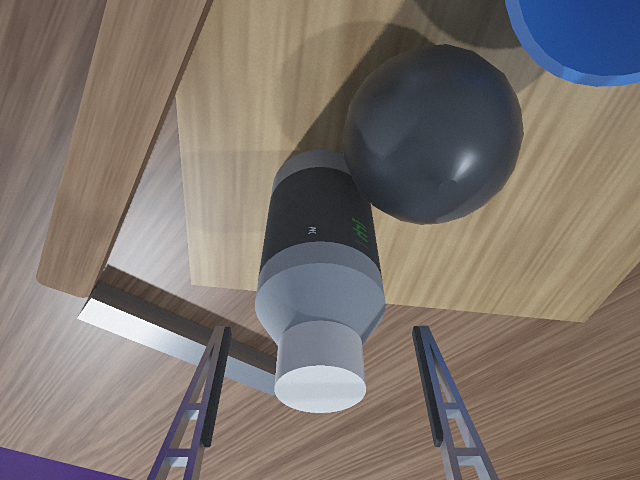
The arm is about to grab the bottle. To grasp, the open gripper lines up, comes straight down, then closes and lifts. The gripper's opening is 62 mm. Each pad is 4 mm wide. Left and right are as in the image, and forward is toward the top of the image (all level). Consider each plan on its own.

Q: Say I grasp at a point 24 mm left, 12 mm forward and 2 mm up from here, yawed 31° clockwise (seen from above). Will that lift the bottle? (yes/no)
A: no

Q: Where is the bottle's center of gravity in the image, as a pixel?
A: (320, 255)

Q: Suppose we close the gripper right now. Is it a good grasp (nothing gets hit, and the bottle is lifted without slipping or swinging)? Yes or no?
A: Yes

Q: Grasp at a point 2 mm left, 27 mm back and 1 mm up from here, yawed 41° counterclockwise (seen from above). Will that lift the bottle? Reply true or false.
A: false

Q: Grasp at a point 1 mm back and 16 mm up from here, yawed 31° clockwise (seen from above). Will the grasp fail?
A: No.

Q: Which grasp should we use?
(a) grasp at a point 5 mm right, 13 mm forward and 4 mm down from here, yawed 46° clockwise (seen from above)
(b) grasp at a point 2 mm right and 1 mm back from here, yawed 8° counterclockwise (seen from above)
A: (b)
